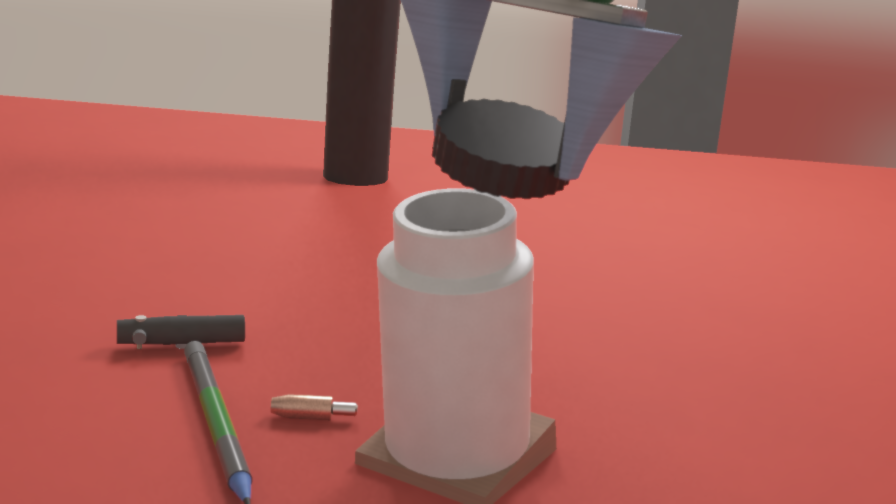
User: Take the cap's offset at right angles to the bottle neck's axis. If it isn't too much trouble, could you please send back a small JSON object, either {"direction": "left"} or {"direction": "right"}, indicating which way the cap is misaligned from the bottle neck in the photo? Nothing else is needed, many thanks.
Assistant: {"direction": "right"}

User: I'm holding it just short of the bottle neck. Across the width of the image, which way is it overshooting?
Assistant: To the right.

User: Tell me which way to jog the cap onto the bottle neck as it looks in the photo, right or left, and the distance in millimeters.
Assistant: Left, 17.0 millimeters

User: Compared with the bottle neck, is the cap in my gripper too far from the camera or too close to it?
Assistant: It's too far from the camera.

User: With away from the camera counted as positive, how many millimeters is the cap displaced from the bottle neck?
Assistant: 4.7 mm

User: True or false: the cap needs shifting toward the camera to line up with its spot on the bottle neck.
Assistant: True

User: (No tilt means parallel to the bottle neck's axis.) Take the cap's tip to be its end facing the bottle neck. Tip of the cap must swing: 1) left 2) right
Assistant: 2

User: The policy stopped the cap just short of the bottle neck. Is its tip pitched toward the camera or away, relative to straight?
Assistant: Its tip is pitched away from the camera.

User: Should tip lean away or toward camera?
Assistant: toward
